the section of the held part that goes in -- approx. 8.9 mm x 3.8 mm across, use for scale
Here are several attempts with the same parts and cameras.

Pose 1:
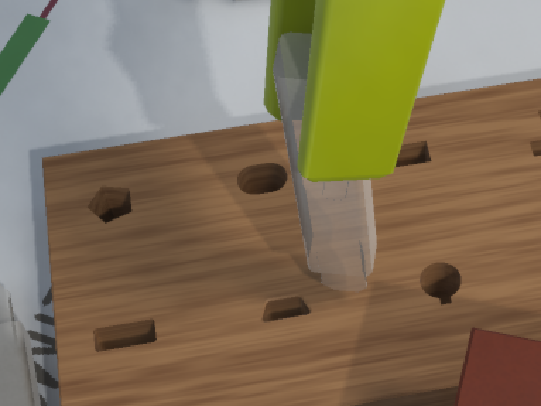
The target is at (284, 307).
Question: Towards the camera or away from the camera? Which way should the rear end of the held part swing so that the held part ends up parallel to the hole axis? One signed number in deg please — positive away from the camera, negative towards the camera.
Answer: 0
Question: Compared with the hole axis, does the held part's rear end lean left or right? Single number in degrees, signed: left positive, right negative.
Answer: 1
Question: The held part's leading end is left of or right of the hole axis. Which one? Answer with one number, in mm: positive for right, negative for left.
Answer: 13
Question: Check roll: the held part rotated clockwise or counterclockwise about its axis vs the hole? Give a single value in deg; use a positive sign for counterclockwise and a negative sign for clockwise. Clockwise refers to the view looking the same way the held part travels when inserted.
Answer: -18
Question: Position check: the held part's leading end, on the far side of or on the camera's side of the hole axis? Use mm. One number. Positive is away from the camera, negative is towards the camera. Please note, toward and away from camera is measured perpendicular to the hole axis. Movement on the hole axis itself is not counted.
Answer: 0

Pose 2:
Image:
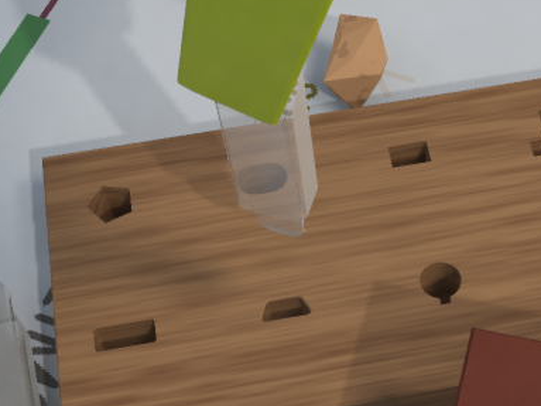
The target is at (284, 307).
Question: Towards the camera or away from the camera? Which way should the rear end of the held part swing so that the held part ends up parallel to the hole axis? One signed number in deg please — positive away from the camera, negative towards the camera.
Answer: 3
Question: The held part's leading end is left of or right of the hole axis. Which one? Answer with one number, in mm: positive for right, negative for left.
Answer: 3
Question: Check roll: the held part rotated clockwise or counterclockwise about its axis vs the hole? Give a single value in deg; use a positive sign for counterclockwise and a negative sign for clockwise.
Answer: -28
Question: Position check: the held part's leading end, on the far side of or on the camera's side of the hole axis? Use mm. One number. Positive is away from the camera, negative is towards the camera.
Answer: 1

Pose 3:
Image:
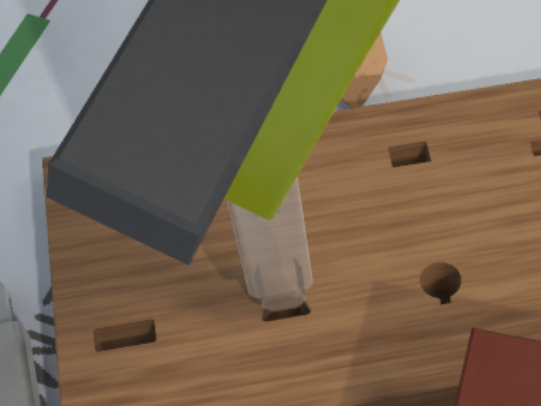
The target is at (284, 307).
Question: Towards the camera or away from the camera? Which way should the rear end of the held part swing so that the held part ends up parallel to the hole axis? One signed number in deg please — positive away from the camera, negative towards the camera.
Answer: 0
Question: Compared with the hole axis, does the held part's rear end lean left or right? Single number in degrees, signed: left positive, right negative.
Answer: 0
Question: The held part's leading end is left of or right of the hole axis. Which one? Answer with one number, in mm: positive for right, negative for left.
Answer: 0
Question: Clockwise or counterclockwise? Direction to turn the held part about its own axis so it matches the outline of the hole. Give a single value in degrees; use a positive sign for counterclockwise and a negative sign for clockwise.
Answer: 0
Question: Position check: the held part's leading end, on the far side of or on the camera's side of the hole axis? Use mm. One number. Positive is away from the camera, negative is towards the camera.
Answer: 0

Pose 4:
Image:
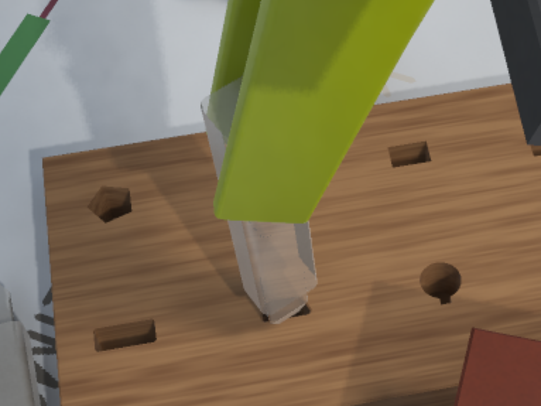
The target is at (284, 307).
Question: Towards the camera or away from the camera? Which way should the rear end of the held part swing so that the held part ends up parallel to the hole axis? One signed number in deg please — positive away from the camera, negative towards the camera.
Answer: 1
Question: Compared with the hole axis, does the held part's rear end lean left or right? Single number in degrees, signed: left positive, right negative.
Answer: 0
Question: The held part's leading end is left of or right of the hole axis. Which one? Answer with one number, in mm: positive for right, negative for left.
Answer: 0
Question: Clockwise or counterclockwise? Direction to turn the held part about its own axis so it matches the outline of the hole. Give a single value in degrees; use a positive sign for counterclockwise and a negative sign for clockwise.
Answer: -26
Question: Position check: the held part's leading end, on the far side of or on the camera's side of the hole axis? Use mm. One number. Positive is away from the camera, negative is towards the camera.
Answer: -2

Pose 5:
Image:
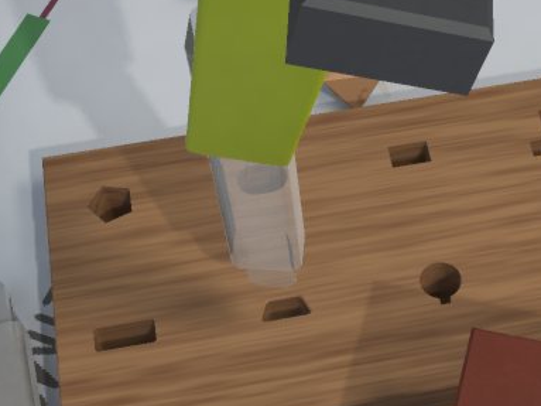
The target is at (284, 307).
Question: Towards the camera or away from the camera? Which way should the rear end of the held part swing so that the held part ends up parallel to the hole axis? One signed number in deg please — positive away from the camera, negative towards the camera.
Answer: 1
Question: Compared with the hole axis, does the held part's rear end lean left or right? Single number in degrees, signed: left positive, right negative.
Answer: -1
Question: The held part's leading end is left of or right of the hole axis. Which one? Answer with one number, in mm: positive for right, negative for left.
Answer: -1
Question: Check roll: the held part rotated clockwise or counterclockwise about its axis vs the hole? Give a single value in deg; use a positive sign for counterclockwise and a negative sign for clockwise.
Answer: -14
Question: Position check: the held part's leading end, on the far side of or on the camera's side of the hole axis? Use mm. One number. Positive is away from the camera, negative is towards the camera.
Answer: -5

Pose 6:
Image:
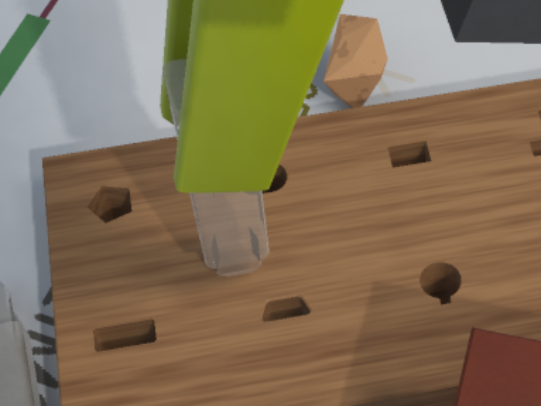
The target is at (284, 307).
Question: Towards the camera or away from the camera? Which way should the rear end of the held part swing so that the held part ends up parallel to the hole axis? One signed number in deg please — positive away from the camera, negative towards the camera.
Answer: 7
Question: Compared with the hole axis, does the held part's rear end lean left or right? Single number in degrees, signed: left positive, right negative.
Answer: -2
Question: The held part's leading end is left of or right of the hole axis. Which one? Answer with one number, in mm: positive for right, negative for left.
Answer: -7
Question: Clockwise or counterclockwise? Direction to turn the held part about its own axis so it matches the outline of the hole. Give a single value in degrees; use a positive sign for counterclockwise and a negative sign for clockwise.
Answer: -3
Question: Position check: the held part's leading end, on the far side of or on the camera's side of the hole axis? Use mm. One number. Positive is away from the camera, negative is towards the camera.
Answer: 10
